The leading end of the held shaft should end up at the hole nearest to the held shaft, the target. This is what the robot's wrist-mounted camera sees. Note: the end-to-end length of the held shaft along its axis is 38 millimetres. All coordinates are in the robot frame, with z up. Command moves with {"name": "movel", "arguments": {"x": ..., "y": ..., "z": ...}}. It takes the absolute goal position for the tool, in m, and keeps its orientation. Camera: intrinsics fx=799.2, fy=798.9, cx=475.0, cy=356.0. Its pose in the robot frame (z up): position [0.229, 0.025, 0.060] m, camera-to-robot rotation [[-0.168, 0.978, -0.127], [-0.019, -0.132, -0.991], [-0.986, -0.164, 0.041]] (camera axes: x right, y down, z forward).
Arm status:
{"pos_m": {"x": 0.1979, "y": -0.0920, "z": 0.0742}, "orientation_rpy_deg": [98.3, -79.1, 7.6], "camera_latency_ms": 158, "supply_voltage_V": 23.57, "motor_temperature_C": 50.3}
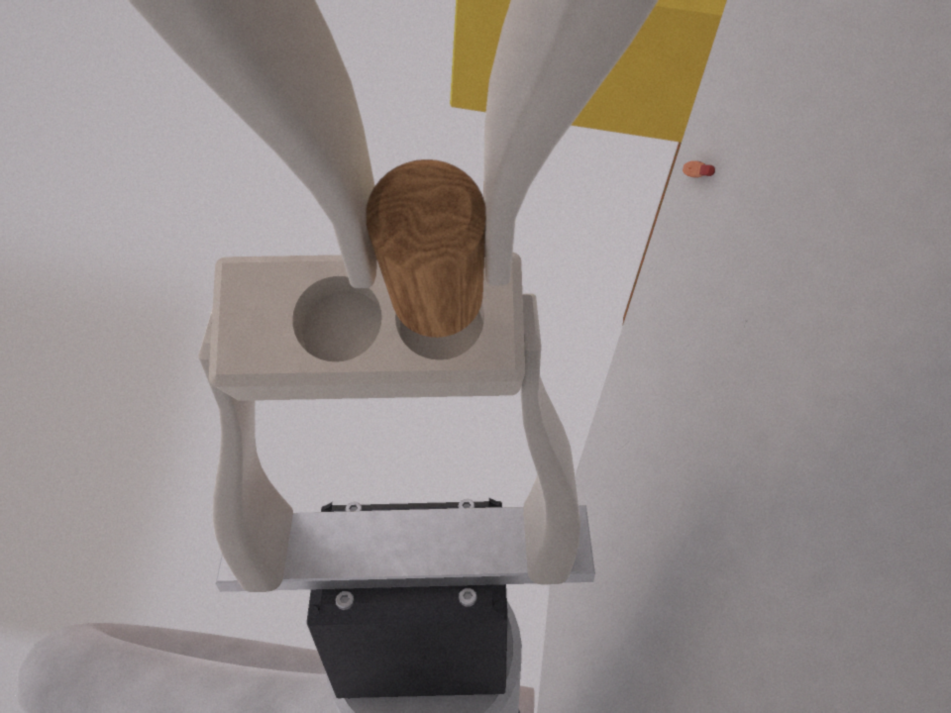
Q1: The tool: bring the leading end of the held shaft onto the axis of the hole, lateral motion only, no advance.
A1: {"name": "movel", "arguments": {"x": 0.1982, "y": -0.0920, "z": 0.0742}}
